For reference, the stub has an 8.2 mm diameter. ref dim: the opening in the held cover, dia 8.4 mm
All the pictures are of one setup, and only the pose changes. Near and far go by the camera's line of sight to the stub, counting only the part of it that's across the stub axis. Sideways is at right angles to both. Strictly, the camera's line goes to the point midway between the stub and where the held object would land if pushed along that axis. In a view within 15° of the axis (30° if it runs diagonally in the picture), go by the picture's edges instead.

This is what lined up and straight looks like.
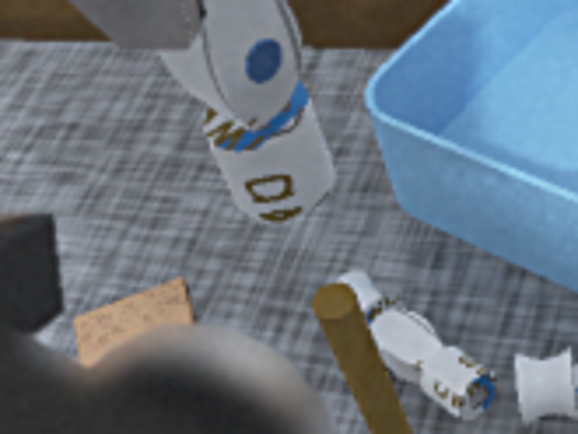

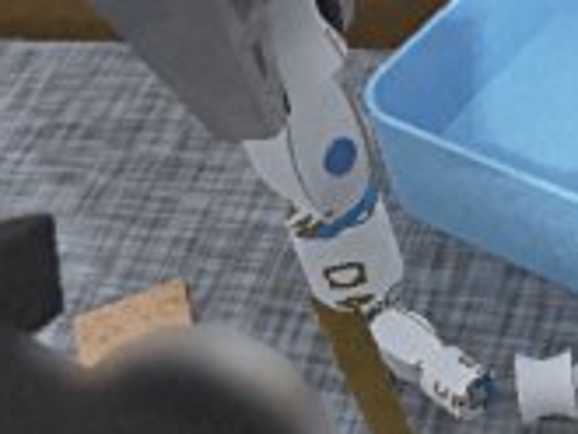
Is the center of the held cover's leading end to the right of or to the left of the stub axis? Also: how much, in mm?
right, 5.6 mm
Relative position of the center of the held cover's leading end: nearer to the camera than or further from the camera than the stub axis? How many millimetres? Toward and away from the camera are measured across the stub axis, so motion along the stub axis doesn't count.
further, 1.3 mm
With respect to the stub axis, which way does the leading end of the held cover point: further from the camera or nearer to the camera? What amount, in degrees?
nearer, 9°
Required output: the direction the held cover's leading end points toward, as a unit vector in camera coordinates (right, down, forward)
[0.17, 0.79, 0.59]

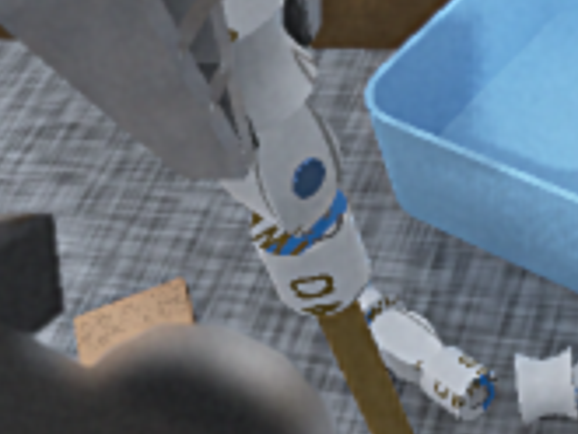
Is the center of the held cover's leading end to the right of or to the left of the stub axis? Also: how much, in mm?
0.0 mm
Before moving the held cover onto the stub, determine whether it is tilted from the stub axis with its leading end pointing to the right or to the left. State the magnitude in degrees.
0°
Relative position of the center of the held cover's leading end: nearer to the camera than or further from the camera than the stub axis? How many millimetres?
nearer, 0.1 mm
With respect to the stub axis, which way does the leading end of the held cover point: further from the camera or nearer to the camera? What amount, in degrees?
0°
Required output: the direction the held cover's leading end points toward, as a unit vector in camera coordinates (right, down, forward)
[0.11, 0.69, 0.71]

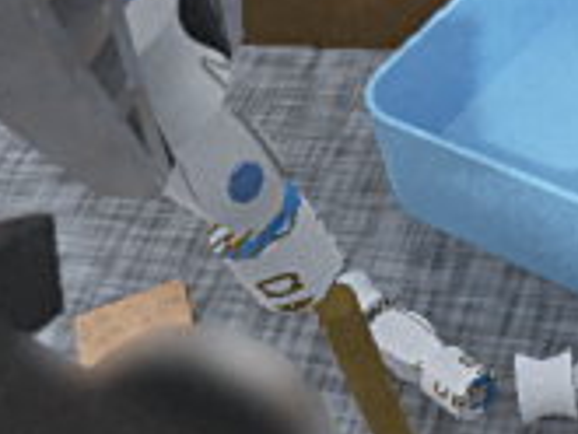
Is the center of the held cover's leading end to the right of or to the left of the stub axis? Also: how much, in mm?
left, 3.6 mm
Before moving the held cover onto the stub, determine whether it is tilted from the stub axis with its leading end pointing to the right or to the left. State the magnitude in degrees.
right, 10°
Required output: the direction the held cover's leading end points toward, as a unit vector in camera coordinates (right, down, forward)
[0.27, 0.61, 0.74]

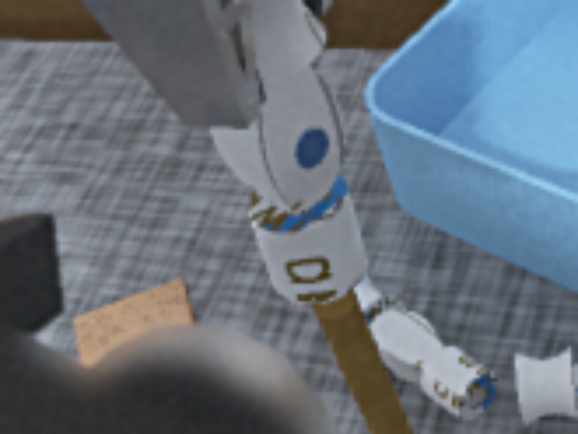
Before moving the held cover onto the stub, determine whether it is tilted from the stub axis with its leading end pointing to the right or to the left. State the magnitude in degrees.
left, 5°
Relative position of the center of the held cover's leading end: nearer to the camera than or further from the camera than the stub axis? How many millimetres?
nearer, 1.5 mm
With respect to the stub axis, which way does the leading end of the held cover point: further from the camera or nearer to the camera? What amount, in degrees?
nearer, 6°
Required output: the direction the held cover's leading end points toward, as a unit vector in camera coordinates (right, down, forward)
[0.08, 0.78, 0.62]

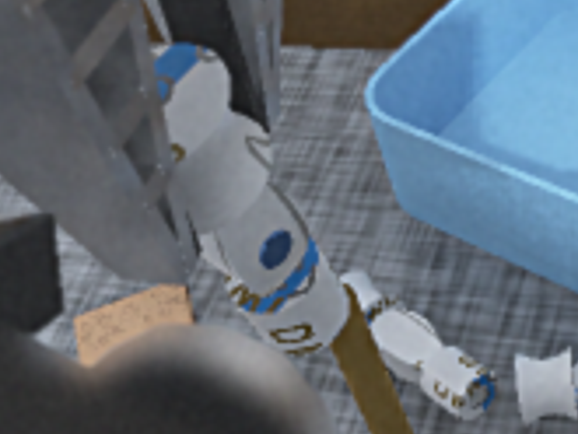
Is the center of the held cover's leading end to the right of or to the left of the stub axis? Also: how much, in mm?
left, 5.6 mm
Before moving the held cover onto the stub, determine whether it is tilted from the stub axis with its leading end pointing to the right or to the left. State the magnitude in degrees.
right, 6°
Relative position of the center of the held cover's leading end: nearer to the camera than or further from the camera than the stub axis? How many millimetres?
nearer, 1.3 mm
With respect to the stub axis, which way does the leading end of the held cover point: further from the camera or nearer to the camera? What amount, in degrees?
further, 8°
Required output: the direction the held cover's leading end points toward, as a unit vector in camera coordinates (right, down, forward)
[0.14, 0.55, 0.82]

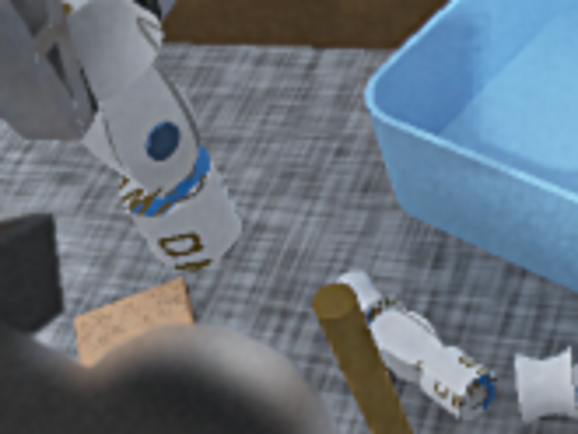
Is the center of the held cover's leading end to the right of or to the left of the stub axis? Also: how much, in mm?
left, 16.7 mm
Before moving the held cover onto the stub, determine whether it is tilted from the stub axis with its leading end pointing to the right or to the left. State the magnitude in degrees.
right, 2°
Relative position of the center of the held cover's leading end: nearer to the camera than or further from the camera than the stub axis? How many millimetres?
further, 15.4 mm
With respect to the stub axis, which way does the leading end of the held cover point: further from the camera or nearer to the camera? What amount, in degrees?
further, 3°
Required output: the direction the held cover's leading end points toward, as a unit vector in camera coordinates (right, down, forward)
[0.12, 0.64, 0.76]
